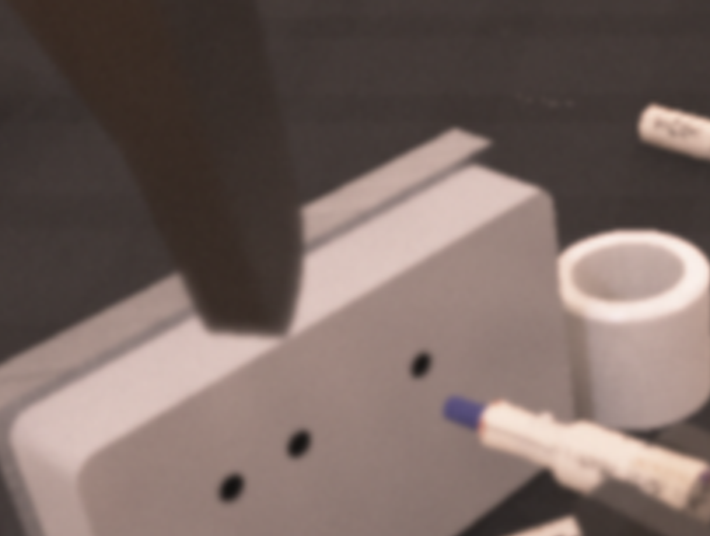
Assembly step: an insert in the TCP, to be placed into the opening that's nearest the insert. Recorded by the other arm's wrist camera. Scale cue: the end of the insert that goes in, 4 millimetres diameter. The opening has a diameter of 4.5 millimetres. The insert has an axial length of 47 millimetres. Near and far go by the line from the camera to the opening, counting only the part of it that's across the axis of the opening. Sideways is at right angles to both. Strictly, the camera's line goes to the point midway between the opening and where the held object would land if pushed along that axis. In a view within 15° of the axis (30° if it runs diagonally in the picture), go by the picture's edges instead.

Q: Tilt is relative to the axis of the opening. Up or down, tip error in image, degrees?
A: Down 5°

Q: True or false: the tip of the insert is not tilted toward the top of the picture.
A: True

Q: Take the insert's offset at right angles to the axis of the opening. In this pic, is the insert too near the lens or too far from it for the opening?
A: Too near

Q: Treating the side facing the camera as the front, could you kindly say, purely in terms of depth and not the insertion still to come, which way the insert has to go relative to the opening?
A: Toward the back

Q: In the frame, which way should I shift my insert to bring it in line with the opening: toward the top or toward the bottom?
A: top

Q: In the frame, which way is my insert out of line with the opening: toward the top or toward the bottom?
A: bottom

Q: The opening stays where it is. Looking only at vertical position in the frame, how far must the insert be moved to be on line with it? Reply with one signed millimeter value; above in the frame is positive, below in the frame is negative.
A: +4 mm
